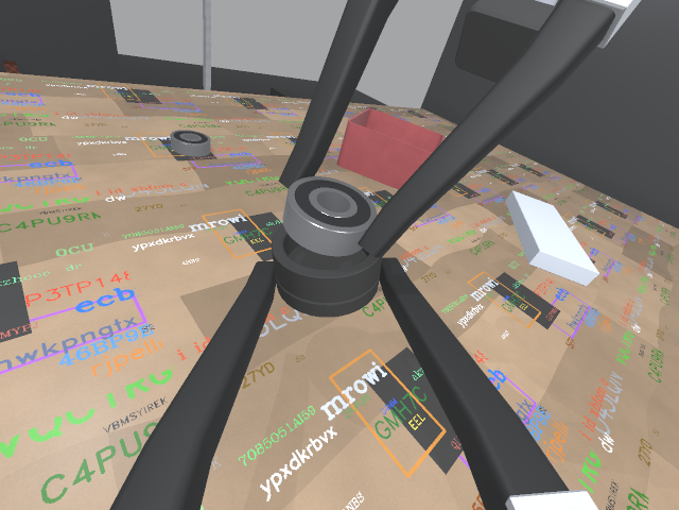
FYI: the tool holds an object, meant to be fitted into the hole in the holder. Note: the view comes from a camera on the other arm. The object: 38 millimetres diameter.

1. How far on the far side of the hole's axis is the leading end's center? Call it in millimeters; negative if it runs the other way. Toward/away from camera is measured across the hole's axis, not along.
3.1
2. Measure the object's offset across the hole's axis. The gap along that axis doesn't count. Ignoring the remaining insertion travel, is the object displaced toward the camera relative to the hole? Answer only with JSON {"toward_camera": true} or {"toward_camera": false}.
{"toward_camera": false}
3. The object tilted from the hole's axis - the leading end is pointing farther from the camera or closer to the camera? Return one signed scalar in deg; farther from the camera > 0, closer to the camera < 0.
6
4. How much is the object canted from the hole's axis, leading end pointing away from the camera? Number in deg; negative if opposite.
6
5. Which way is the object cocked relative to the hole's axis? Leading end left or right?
left
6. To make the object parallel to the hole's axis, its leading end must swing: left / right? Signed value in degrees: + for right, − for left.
14
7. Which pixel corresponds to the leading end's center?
(326, 225)
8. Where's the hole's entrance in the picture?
(327, 240)
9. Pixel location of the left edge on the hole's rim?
(283, 240)
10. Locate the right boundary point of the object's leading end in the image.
(367, 233)
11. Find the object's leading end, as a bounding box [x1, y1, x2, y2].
[283, 199, 367, 256]
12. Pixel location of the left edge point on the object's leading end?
(282, 216)
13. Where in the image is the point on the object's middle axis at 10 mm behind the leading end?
(332, 206)
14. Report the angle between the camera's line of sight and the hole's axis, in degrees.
55°
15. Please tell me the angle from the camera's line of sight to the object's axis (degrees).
53°
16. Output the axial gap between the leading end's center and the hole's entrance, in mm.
5.7 mm
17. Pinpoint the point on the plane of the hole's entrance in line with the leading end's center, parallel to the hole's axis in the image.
(326, 236)
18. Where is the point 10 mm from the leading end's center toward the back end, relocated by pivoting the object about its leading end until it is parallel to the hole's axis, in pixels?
(326, 205)
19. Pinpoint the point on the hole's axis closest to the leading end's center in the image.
(327, 229)
